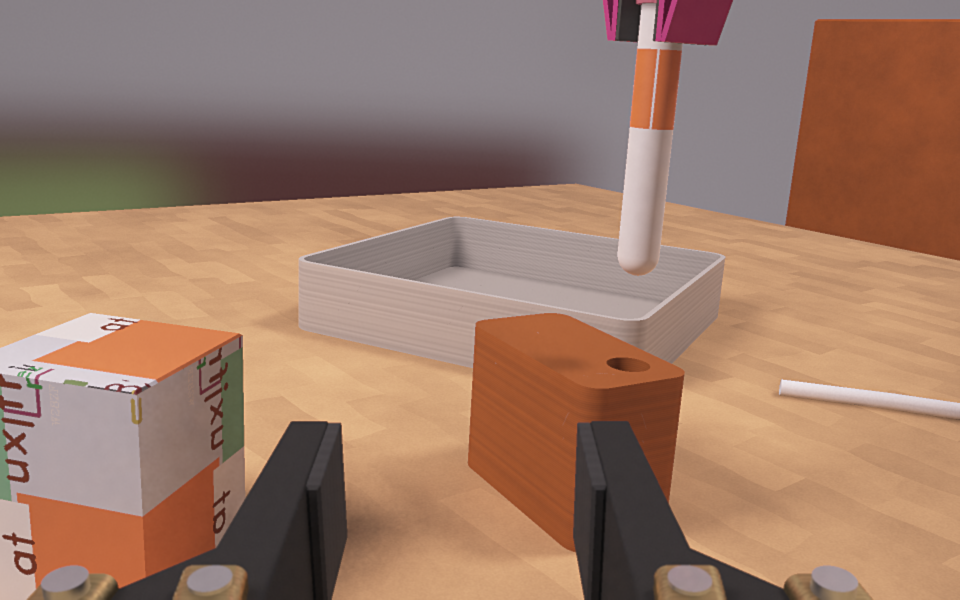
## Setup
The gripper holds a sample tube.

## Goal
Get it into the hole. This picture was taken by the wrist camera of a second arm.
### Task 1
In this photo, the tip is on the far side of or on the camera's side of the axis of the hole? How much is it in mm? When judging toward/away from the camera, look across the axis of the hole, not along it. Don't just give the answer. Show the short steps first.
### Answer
Tip at [636, 274], hole at [628, 364]
Gap along the axis ≈ 26.5 mm
Pushed straight in, it lands at [627, 362]
Its miss has a component of 2.0 px away from the camera
Scale that way ≈ 1.08 px/mm
Offset = 2.0 / 1.08 = 1.9 mm
Answer: 1.9 mm to the far side
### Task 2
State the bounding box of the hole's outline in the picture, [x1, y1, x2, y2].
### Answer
[606, 357, 650, 372]
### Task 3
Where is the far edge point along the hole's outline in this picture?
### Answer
[628, 357]
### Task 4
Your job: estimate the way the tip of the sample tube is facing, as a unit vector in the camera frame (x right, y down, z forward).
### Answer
[-0.05, 0.96, 0.26]
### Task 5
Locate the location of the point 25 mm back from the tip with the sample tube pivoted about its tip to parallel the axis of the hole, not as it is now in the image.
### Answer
[645, 187]
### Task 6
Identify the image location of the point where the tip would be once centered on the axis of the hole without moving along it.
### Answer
[637, 276]
